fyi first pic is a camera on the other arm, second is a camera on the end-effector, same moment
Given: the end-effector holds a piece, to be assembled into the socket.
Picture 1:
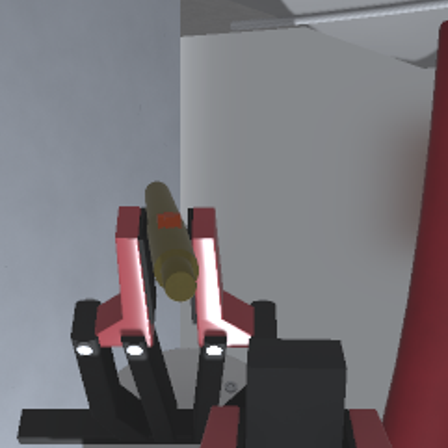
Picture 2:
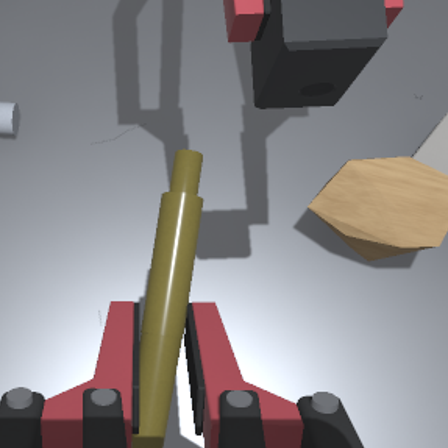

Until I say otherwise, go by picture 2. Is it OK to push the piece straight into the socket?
Not yet. Tilt the piece's tail end 11° to the right, pivoting on its tip. Move the piece 29.6 mm to the right and 13.0 mm toward the viewer. Then slide it straight in.

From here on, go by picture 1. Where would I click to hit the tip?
(180, 287)

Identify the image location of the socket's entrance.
(302, 381)

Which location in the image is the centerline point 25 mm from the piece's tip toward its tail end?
(172, 252)

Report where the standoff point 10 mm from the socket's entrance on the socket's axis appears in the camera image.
(300, 362)

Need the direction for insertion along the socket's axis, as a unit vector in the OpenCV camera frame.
[-0.01, 0.41, -0.91]

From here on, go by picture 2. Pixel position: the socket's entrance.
(317, 90)

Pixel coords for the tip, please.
(189, 153)

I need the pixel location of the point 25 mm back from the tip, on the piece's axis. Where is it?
(174, 253)

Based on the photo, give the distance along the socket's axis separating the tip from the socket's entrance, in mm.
6.9 mm

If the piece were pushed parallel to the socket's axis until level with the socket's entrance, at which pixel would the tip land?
(187, 126)

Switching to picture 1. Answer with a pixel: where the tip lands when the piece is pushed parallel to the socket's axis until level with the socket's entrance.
(177, 297)
